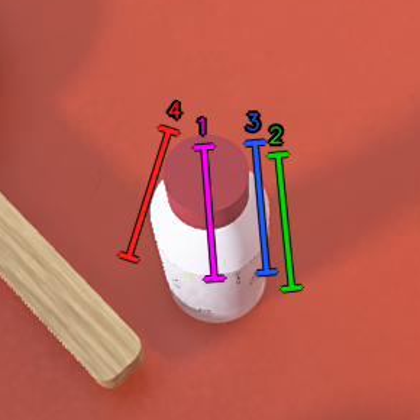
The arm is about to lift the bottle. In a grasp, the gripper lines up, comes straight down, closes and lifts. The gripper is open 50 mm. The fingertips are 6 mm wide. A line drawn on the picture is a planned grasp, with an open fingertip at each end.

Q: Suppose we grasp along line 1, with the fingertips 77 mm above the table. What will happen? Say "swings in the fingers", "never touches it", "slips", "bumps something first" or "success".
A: success
